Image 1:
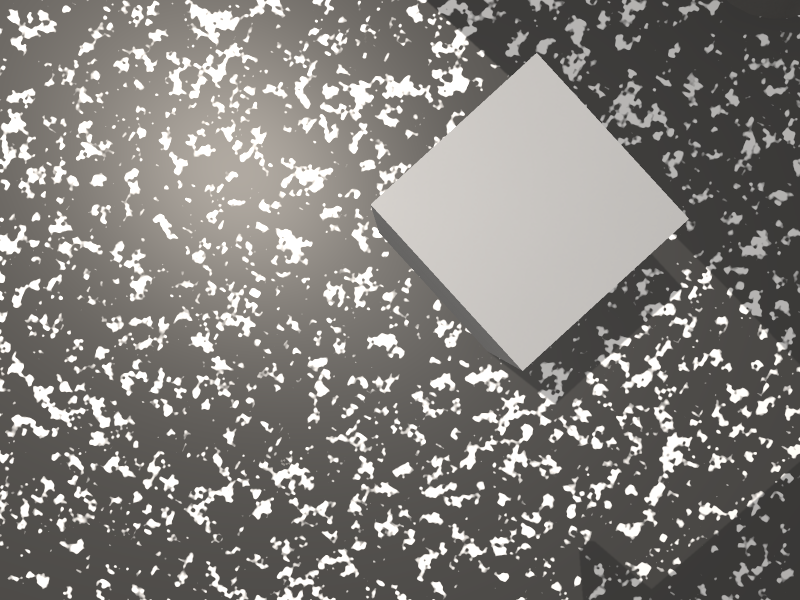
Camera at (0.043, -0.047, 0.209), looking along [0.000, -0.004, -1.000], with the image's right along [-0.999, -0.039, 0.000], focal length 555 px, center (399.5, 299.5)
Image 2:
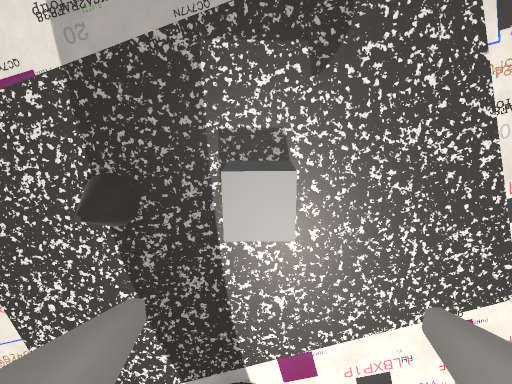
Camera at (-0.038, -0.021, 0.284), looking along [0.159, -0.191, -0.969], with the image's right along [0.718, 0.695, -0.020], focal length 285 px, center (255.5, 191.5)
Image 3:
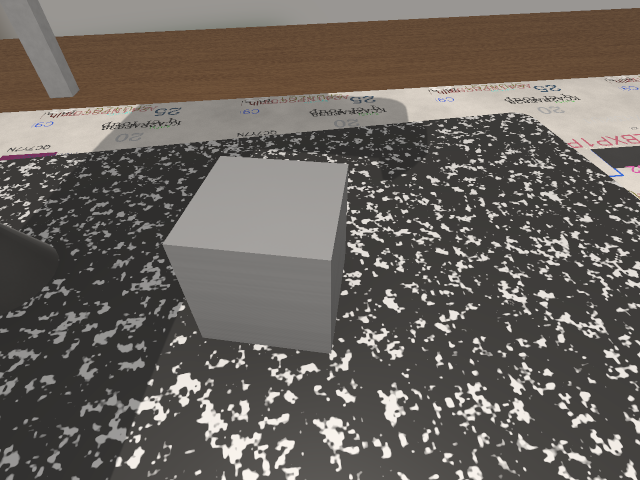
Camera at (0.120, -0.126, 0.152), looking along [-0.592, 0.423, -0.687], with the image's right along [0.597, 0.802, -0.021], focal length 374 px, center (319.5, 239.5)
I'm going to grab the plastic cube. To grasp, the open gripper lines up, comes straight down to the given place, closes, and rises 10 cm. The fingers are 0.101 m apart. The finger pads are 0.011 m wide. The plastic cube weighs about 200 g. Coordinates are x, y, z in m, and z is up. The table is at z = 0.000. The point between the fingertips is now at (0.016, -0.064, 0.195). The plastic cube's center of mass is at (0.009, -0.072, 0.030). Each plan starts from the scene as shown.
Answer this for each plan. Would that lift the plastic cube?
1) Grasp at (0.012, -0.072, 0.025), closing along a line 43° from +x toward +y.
Yes
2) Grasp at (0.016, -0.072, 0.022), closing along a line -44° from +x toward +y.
Yes
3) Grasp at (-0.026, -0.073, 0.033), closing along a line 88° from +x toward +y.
No
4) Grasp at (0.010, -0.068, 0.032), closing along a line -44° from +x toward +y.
Yes
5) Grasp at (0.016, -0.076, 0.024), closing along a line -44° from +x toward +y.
Yes
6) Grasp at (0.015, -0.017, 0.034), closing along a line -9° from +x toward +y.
No
